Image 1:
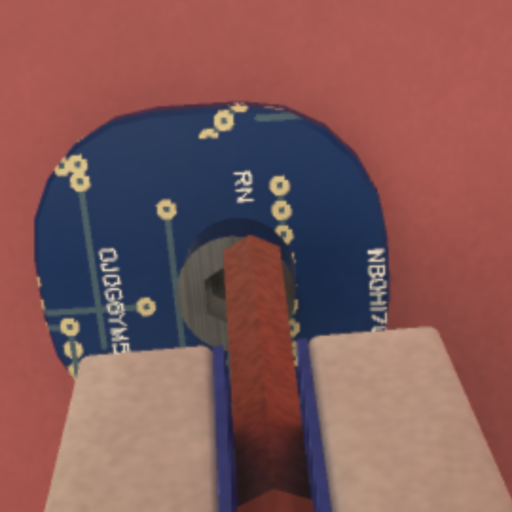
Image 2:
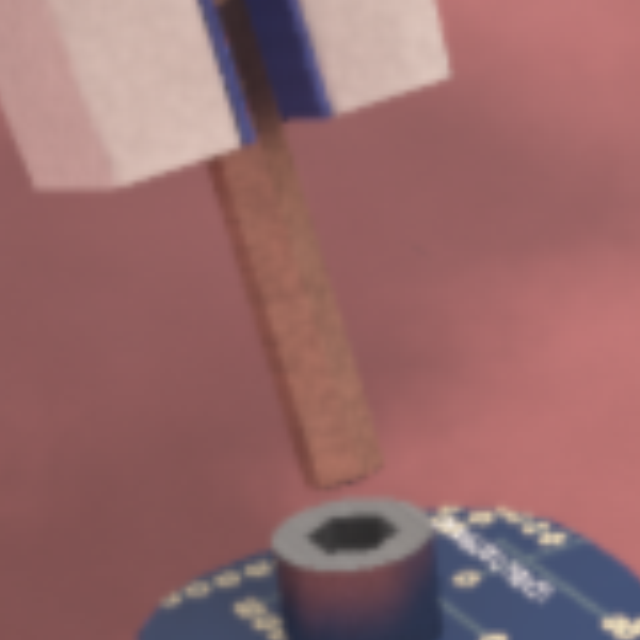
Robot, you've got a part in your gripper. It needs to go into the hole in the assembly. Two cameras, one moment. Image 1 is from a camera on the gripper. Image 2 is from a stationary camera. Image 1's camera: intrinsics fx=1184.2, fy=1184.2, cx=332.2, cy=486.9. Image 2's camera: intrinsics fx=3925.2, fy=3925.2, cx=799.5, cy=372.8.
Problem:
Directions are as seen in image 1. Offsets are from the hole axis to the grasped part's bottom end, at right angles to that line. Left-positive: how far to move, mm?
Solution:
1.7 mm

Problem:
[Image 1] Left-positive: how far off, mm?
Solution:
-1.7 mm

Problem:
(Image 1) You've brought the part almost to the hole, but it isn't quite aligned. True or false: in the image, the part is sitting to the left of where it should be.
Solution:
False

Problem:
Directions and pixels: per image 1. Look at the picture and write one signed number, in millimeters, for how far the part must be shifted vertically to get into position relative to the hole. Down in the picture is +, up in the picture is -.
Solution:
+4.3 mm

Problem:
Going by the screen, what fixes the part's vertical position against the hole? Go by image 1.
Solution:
Bring it lower

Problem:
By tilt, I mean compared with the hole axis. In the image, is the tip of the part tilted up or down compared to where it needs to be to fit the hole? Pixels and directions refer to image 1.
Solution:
up

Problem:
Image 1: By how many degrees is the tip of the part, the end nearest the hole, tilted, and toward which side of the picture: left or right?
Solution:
4° to the left
